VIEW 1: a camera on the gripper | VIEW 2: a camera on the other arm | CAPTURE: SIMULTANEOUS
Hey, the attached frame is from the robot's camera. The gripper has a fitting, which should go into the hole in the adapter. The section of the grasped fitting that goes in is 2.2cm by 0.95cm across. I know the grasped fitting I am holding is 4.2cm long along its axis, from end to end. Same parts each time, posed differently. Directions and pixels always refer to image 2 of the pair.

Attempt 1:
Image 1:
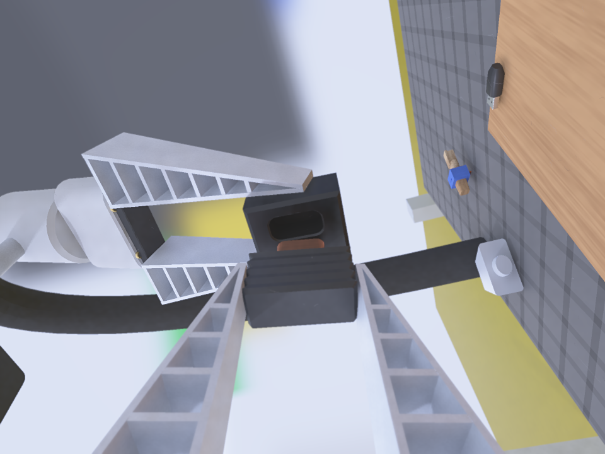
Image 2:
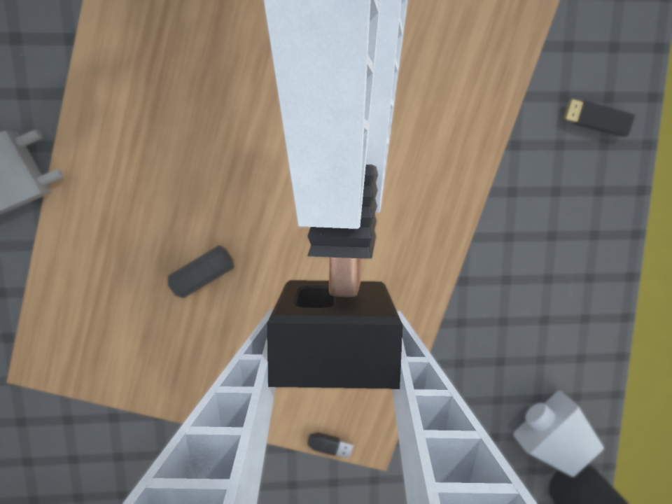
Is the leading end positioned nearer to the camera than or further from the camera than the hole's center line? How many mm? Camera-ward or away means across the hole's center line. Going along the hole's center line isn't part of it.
0.1 mm further

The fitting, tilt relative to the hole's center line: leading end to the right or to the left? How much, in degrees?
0°

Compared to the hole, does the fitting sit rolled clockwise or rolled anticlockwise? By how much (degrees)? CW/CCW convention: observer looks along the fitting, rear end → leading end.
7° clockwise

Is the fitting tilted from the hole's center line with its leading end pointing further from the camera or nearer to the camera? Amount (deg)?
0°
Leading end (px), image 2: [345, 288]
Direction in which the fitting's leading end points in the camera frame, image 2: [-0.01, 0.98, 0.19]

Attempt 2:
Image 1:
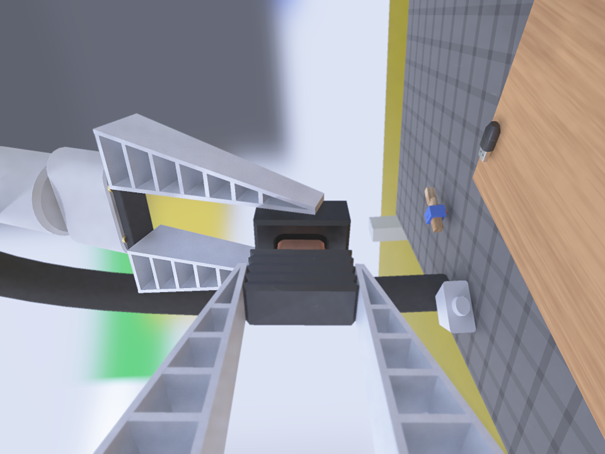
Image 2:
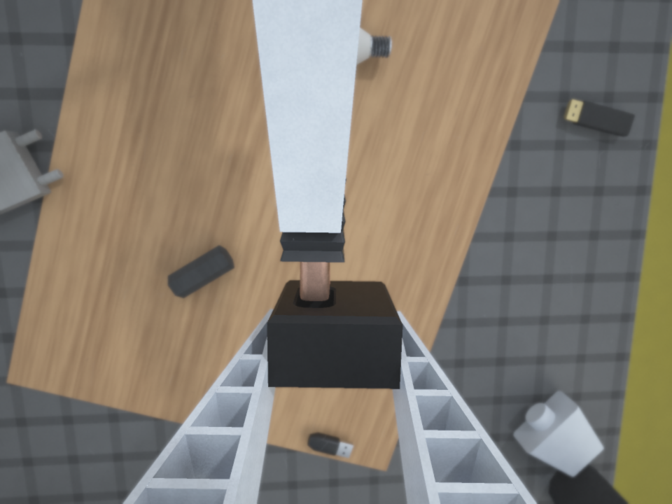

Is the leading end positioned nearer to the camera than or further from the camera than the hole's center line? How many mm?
0.0 mm

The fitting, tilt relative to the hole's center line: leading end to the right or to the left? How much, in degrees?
0°

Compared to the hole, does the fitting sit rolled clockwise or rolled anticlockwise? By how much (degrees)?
0°

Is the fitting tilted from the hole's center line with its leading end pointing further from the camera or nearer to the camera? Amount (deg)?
0°
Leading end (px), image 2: [315, 291]
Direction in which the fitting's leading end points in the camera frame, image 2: [-0.01, 0.98, 0.18]
